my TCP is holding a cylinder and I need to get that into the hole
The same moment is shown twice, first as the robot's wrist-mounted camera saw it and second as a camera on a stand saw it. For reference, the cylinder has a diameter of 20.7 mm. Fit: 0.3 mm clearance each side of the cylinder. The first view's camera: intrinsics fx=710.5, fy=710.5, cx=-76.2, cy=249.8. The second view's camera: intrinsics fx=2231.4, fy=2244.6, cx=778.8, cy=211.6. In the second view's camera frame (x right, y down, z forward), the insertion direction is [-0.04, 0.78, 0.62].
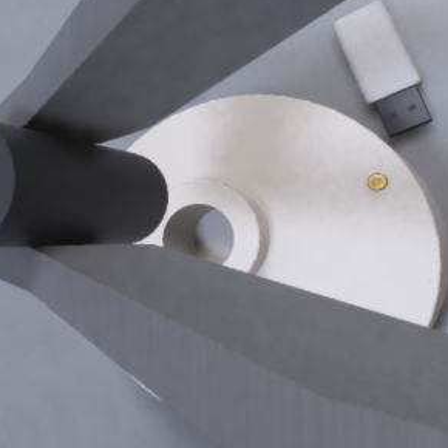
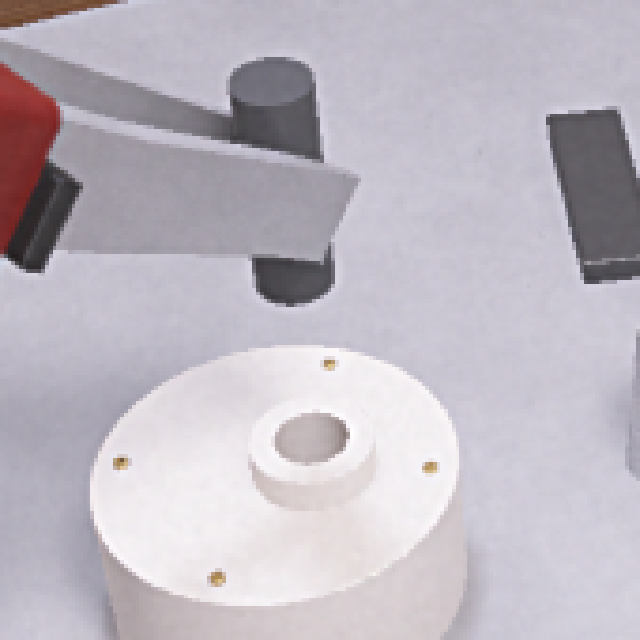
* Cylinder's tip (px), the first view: (122, 198)
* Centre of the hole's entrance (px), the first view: (197, 238)
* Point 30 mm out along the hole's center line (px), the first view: (160, 239)
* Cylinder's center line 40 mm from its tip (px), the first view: (31, 189)
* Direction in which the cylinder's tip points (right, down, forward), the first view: [0.63, -0.01, 0.78]
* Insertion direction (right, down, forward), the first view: [0.63, -0.01, 0.78]
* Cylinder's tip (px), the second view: (295, 279)
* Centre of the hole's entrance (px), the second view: (311, 437)
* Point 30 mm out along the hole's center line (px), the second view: (301, 358)
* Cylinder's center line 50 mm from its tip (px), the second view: (276, 122)
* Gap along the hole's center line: 66.2 mm
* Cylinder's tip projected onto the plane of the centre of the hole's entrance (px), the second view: (318, 463)
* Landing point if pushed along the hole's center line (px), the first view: (213, 208)

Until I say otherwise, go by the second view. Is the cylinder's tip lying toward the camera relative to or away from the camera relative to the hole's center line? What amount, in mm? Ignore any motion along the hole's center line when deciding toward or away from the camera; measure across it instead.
Toward, 10.3 mm

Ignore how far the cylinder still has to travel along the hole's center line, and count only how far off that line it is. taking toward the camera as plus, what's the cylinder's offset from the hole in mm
+10.3 mm
